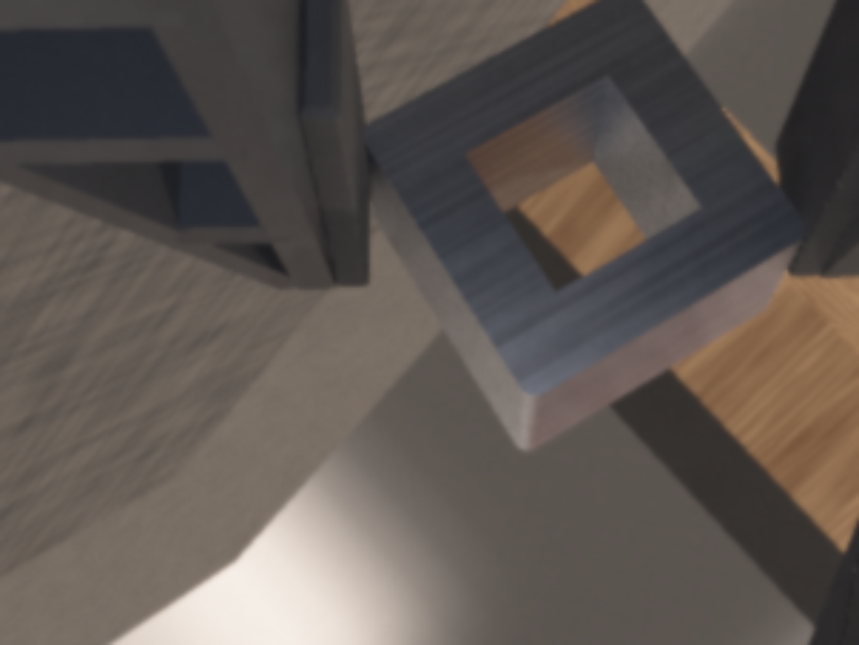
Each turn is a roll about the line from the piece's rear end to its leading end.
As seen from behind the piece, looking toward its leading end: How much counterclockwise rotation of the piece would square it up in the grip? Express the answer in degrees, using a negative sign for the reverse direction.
-30

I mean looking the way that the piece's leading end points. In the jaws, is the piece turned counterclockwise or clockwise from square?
counterclockwise

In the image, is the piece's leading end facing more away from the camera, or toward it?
away
